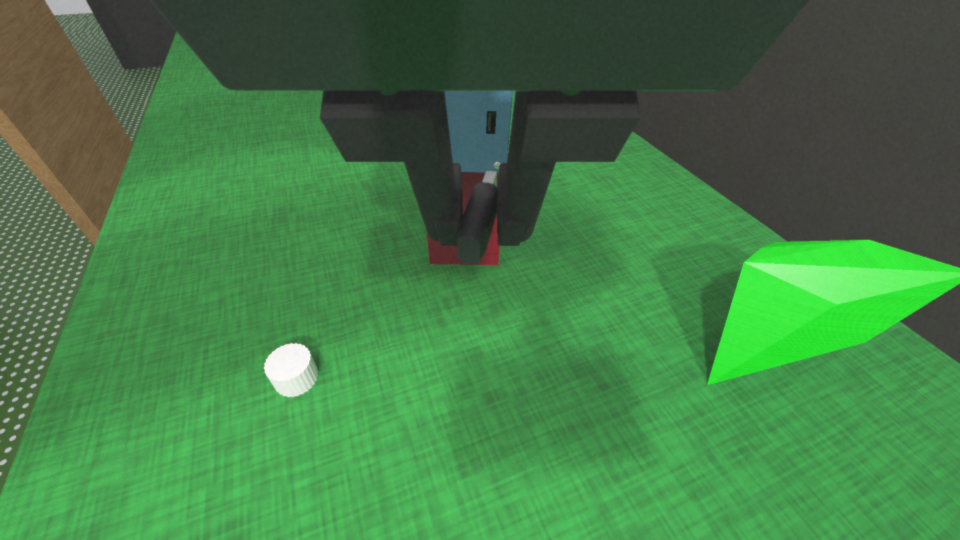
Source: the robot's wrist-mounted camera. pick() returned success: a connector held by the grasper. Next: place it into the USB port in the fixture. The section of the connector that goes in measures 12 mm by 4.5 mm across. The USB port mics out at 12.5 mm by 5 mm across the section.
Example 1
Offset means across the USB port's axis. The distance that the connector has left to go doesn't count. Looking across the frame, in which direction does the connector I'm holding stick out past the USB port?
To the left.
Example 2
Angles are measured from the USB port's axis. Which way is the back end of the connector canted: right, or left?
It's canted left.
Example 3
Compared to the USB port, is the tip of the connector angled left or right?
Right.
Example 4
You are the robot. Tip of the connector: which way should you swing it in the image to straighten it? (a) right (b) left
b
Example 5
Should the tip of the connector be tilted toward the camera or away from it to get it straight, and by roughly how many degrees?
Toward the camera, 3°
